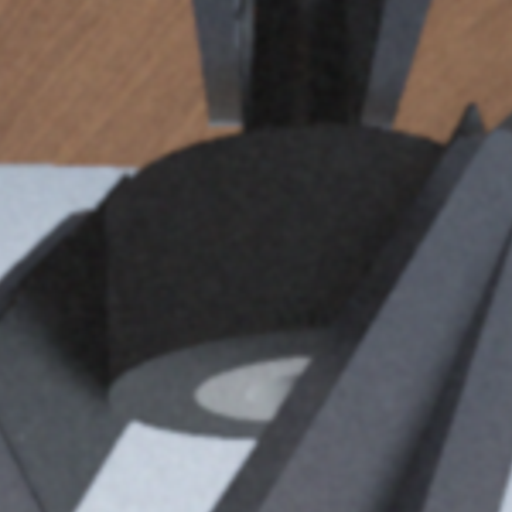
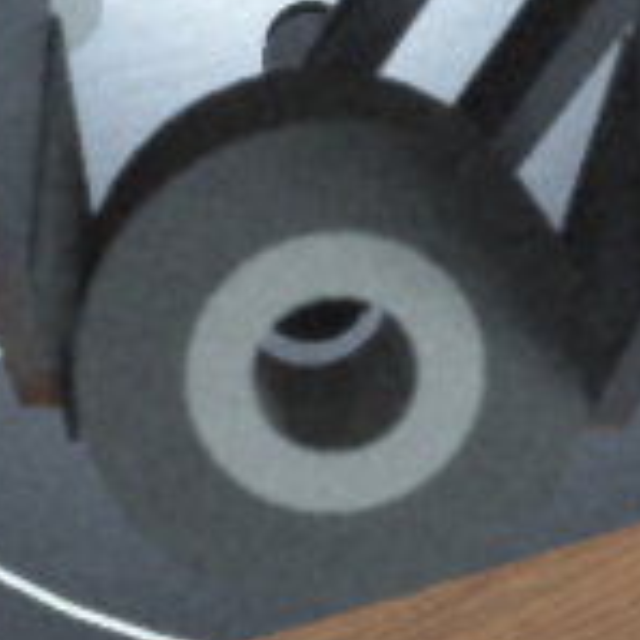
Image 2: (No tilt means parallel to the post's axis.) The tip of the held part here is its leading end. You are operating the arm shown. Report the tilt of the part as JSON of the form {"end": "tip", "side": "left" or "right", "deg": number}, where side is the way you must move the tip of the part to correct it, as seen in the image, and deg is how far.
{"end": "tip", "side": "right", "deg": 5}
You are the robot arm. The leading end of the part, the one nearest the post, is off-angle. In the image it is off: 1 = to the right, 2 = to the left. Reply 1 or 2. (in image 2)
2
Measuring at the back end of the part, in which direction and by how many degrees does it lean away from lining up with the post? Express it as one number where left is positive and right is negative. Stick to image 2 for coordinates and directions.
-5°
